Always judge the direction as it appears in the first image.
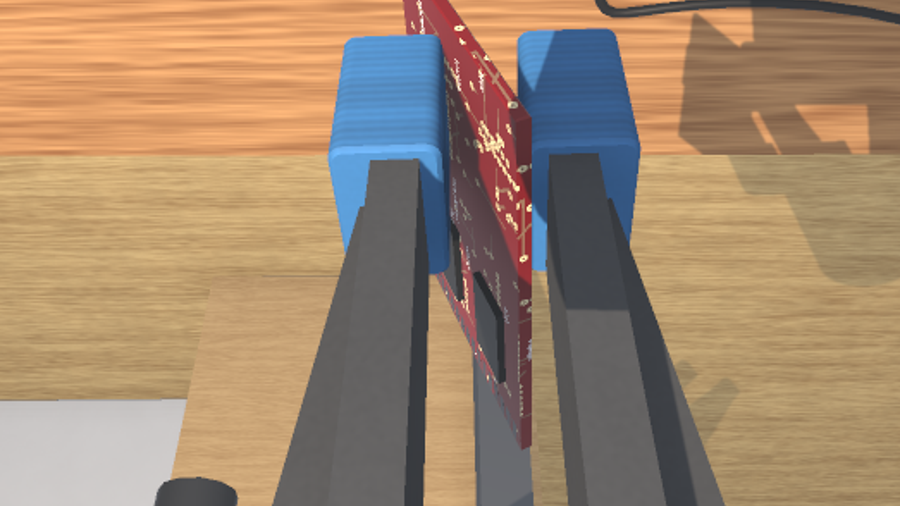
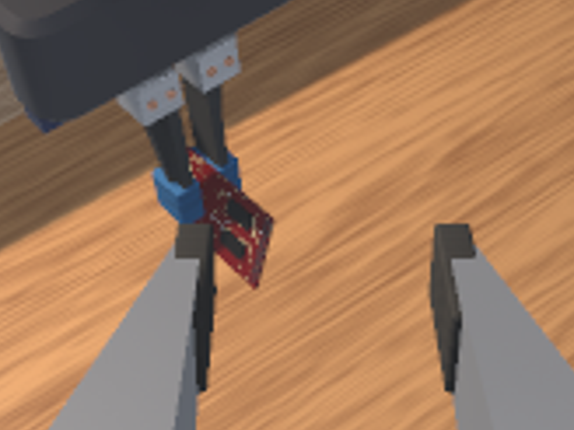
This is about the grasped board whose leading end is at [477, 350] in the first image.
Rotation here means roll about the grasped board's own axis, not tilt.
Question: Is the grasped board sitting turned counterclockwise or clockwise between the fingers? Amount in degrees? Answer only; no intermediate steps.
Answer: 21.9° counterclockwise

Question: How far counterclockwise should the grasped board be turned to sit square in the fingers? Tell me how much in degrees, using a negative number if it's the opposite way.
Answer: -21.9

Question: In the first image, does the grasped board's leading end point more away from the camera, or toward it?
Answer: Away
